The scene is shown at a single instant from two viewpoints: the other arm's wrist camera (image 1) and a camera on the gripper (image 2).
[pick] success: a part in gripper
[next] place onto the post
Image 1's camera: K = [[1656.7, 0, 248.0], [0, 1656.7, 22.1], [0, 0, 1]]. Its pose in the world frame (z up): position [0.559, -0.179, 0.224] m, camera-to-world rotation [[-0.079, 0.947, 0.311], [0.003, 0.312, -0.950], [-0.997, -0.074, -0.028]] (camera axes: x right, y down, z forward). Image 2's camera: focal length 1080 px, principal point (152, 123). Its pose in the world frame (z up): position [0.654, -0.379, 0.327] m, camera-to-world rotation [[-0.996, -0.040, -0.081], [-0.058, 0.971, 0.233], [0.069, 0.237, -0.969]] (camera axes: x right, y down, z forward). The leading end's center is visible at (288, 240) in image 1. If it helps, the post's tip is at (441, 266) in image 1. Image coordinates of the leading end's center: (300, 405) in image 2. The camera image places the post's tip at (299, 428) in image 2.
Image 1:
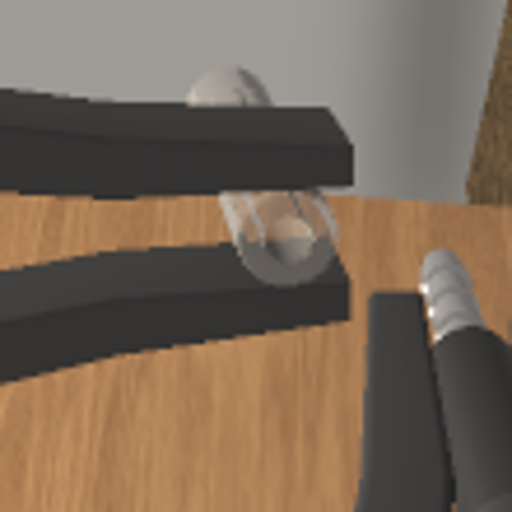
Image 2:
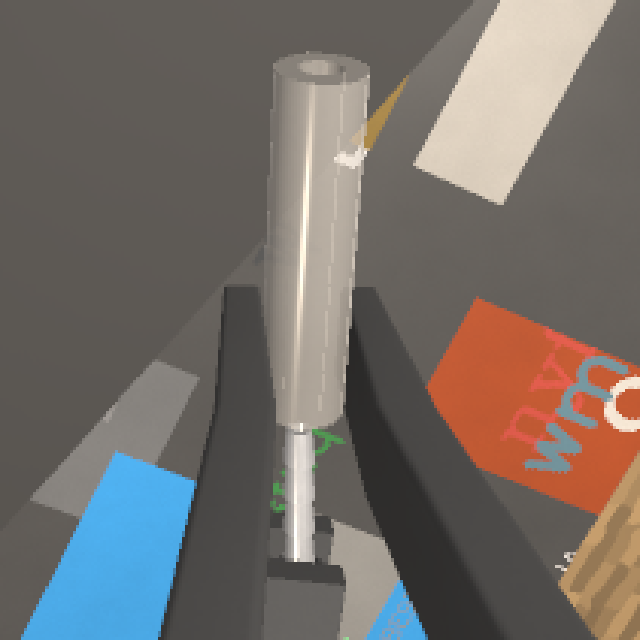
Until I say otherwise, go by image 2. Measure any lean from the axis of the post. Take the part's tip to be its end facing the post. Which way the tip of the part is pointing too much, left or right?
It points too much to the left.
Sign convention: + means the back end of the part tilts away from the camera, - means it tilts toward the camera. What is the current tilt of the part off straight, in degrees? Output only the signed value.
-8.7
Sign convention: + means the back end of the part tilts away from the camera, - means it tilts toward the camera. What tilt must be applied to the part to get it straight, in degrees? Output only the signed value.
+8.7
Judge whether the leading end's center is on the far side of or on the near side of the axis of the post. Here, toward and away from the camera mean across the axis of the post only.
Near side
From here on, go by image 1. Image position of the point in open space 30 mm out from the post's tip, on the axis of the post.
(410, 160)
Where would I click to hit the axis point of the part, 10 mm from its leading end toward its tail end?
(271, 201)
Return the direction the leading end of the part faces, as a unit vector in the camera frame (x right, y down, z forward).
[0.15, 0.26, -0.96]
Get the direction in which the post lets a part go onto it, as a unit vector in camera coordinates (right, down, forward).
[-0.01, 0.23, -0.97]
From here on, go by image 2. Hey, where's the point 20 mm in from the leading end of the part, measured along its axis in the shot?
(310, 252)
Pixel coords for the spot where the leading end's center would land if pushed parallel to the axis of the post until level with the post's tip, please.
(300, 483)
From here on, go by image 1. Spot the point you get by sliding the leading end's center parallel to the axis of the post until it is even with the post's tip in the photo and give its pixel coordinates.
(290, 281)
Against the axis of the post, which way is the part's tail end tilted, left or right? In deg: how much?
Left, 8.5°
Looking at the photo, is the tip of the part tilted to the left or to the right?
To the right.
